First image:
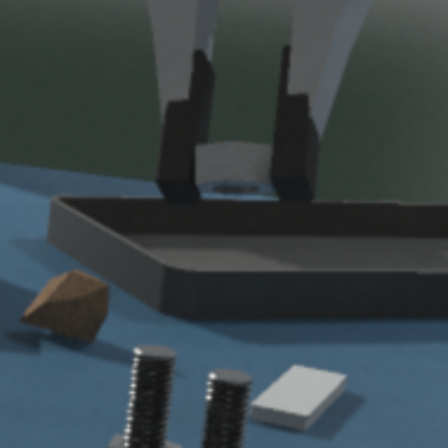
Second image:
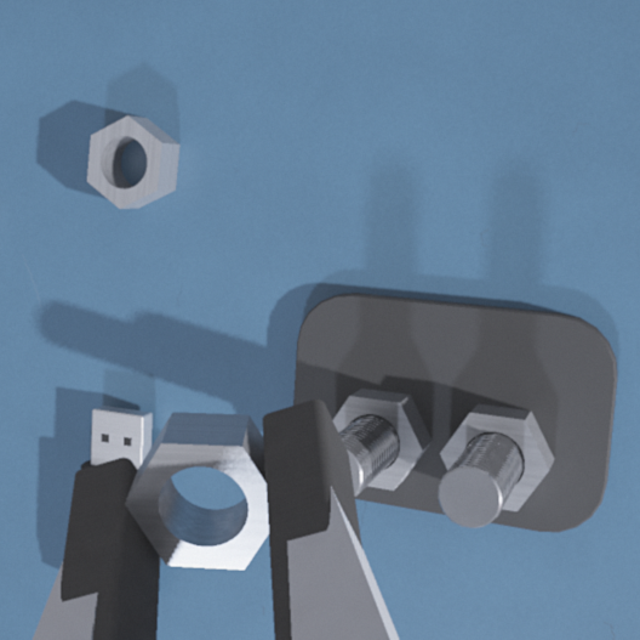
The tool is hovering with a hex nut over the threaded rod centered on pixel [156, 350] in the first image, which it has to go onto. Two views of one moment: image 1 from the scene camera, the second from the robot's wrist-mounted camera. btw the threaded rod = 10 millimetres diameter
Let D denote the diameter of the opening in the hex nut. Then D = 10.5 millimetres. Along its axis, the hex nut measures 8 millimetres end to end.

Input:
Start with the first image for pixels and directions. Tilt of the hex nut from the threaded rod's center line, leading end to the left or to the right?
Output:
right
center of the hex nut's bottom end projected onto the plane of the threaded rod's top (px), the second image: (321, 405)
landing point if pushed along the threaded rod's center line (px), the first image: (210, 385)
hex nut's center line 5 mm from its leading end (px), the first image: (235, 166)

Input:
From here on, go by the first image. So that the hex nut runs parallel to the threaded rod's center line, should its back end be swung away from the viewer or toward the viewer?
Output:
toward

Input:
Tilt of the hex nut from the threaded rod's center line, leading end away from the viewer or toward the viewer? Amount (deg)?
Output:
toward, 20.5°
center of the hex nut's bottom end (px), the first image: (235, 189)

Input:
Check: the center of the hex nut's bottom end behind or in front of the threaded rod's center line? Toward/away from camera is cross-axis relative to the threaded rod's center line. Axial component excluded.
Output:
in front

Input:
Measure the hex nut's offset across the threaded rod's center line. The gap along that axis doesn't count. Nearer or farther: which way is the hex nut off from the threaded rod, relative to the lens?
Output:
Nearer
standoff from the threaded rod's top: 43.5 mm
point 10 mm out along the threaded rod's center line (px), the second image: (456, 516)
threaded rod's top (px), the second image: (469, 497)
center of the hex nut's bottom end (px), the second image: (212, 471)
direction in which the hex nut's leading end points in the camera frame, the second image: [0.12, -0.33, 0.94]

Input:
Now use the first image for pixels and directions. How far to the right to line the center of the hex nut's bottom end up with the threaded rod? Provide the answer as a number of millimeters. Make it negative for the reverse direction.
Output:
-13.1

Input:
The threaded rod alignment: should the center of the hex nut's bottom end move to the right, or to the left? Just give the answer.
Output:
left
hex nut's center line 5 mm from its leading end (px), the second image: (207, 492)
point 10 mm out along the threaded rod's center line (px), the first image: (161, 308)
